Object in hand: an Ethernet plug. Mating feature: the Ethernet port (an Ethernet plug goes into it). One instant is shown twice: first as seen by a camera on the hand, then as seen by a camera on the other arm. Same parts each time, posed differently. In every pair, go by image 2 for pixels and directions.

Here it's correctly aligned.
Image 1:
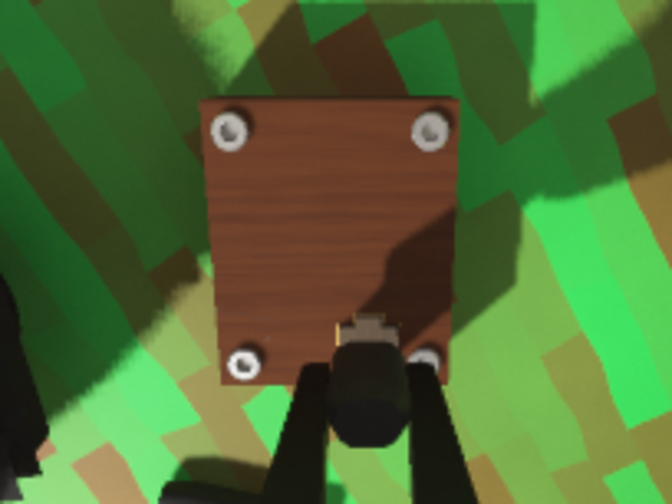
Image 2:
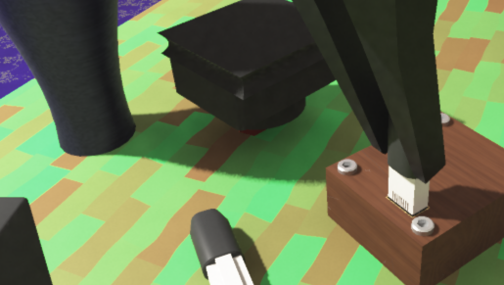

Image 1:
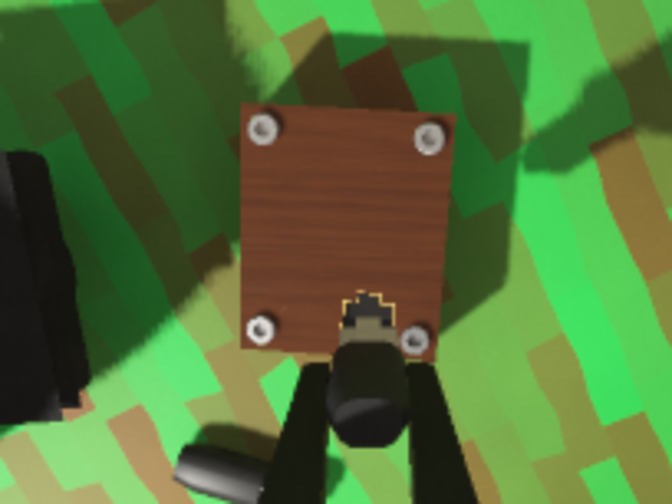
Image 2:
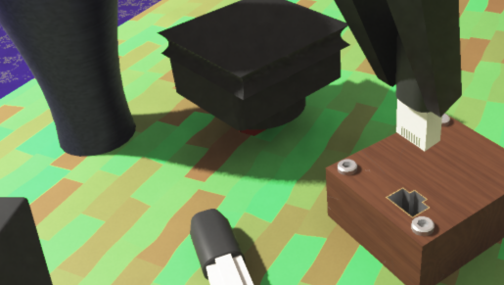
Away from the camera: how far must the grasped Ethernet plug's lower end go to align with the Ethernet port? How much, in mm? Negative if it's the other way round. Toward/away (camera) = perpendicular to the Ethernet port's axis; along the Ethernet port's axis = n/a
0.8
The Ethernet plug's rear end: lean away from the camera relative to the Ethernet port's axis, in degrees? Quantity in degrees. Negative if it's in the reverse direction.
-7
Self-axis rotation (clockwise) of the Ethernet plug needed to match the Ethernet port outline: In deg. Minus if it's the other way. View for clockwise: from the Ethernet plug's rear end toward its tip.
3

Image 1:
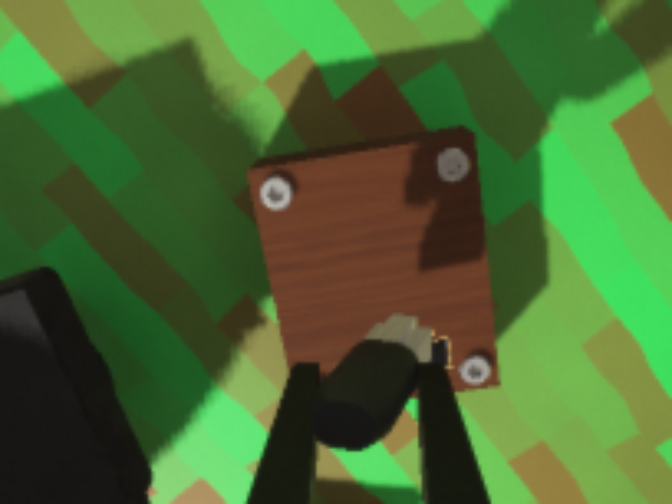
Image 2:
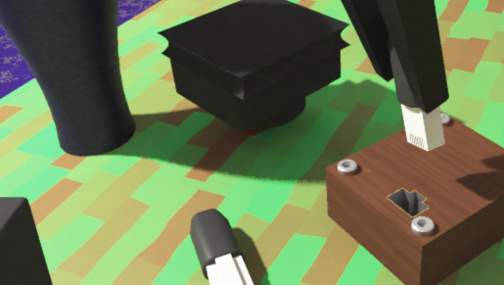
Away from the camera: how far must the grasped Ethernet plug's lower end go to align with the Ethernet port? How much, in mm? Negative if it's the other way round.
-10.1
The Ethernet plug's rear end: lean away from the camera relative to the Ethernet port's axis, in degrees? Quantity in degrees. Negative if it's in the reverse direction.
12
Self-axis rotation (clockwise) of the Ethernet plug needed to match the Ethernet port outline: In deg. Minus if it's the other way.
-9

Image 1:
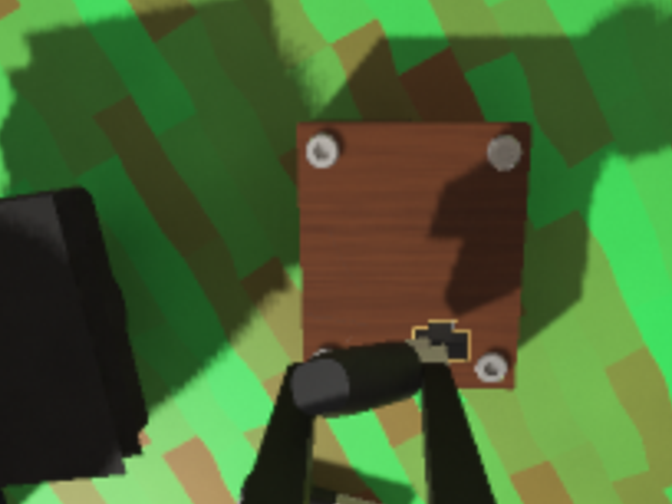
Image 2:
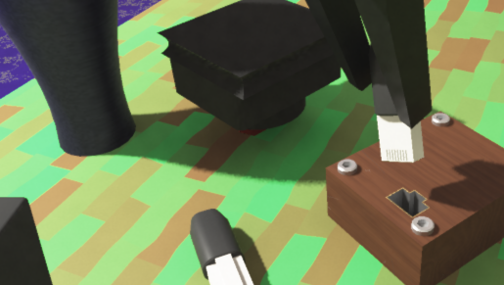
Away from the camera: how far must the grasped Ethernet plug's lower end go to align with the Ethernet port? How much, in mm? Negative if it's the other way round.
-2.7
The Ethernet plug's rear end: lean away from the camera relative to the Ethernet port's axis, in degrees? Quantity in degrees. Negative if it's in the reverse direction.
25
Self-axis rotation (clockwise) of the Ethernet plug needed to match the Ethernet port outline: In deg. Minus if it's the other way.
17

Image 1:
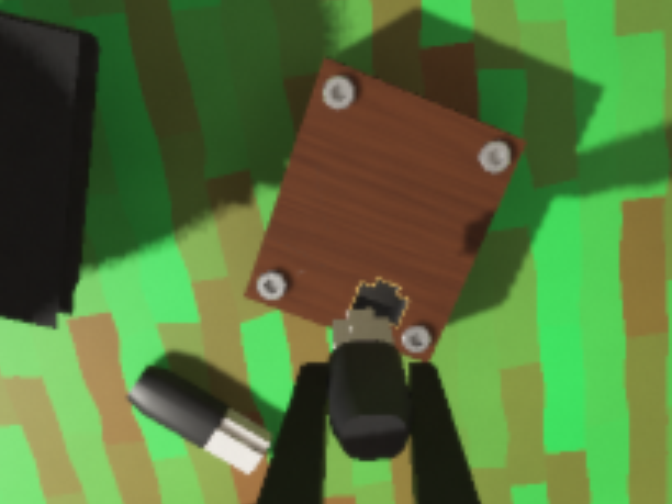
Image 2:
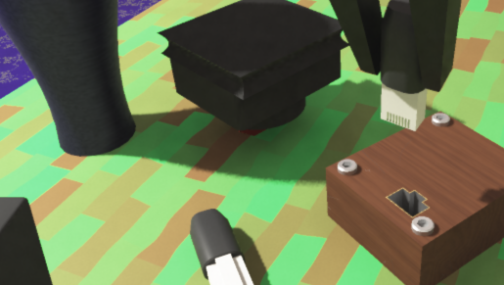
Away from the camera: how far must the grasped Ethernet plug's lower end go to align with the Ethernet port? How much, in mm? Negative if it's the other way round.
-4.3
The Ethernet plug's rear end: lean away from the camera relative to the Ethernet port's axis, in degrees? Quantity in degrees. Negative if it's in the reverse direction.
-8
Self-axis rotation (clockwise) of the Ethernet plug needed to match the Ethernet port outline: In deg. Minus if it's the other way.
21
